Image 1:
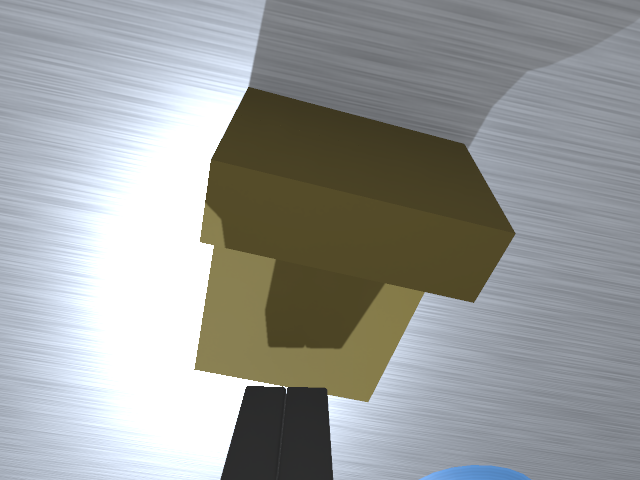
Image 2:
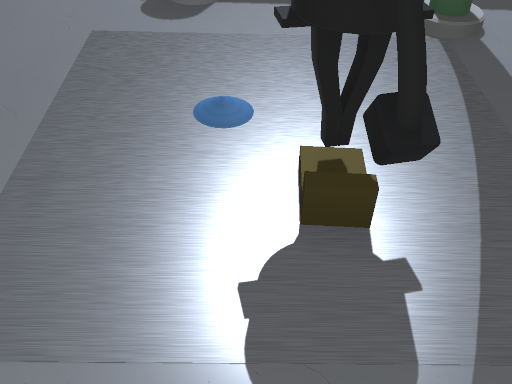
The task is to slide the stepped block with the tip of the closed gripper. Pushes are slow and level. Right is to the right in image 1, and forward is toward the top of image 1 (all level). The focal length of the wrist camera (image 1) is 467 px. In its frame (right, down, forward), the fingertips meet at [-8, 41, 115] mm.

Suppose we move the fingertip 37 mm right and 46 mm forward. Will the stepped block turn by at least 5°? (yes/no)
yes

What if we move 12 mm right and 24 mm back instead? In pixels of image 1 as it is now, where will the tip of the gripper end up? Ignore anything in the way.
[334, 460]

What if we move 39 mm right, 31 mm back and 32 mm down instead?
[414, 384]
